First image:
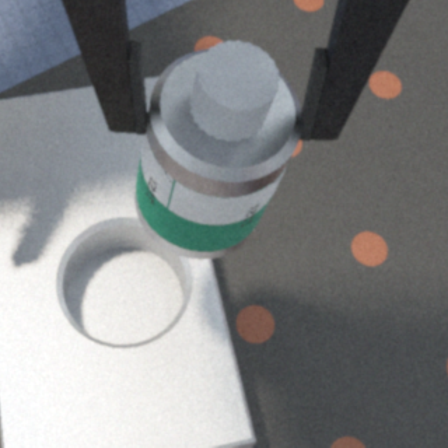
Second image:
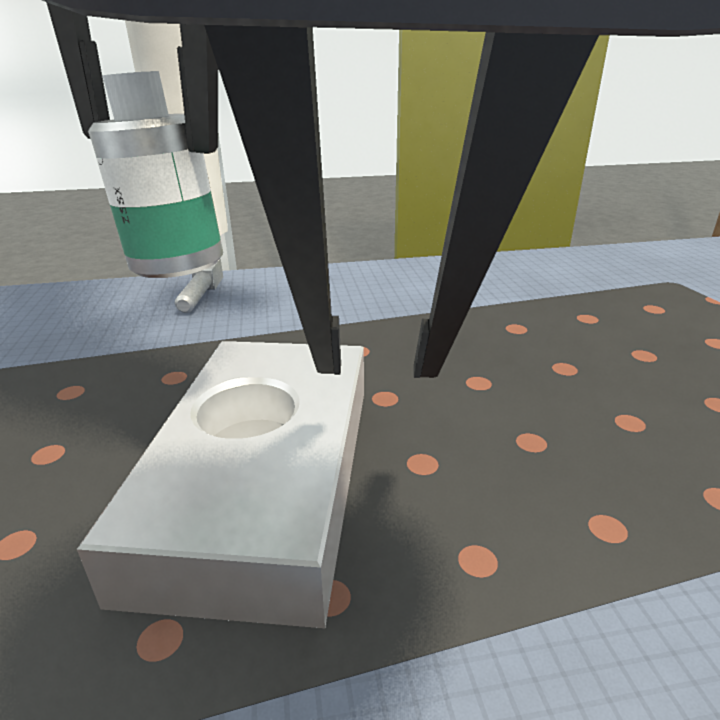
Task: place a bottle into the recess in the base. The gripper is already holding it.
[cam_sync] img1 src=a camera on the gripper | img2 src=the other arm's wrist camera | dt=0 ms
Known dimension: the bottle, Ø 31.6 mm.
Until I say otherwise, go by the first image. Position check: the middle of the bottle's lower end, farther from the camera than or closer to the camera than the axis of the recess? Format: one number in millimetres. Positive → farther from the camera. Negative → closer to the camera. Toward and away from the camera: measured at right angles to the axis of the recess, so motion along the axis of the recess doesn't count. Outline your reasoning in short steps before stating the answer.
The first image: leading end at (197, 202), recess at (124, 280)
The second image: leading end at (178, 264), recess at (245, 405)
Let g be the gap along the axis, d the offset away from the first image's camera, and s the offset to the right in the first image
s ≈ 18.3 mm
In the first image it looks 18.4 mm out along the axis: 0.33 g + 0.94 d - 0.1 s = 18.4
In the second image it looks 51.6 mm out along the axis: 0.83 g - 0.45 d + 0.32 s = 51.6
Solving: g = 56.1 mm, d = 1.8 mm
So: +1.8
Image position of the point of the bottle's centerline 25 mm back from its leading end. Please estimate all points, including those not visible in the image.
(212, 155)
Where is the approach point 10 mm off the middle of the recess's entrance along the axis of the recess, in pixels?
(124, 268)
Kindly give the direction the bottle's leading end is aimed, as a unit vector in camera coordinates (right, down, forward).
[-0.13, 0.51, 0.85]
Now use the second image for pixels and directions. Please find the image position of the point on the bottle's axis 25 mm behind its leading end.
(159, 190)
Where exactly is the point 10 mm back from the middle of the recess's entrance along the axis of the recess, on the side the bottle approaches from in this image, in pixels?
(242, 383)
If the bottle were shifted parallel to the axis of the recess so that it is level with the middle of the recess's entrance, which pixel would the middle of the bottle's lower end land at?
(203, 398)
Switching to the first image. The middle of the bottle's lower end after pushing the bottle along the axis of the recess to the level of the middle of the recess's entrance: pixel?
(184, 278)
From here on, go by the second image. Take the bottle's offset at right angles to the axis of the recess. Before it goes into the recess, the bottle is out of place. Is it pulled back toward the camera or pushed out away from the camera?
Pushed out
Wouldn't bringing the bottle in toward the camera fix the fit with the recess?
Yes
